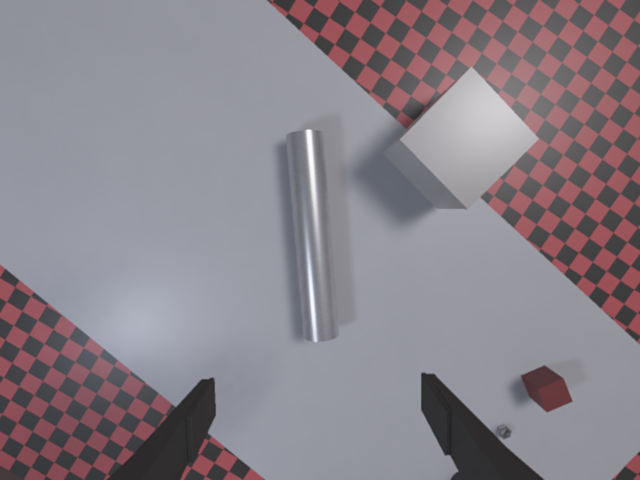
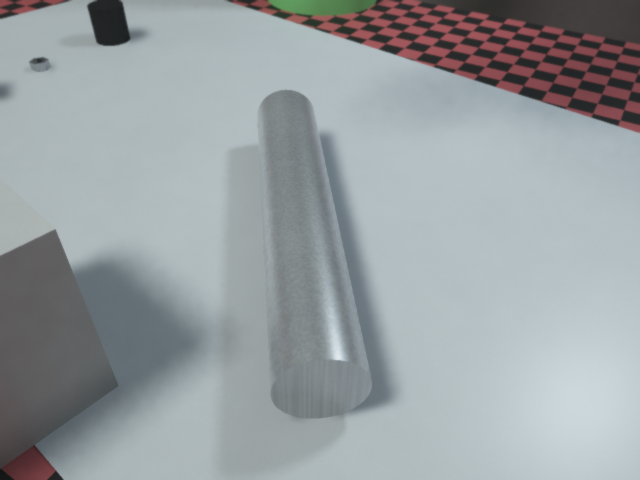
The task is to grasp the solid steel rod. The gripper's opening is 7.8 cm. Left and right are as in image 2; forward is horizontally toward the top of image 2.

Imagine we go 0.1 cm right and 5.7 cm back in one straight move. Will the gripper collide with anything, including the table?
No.
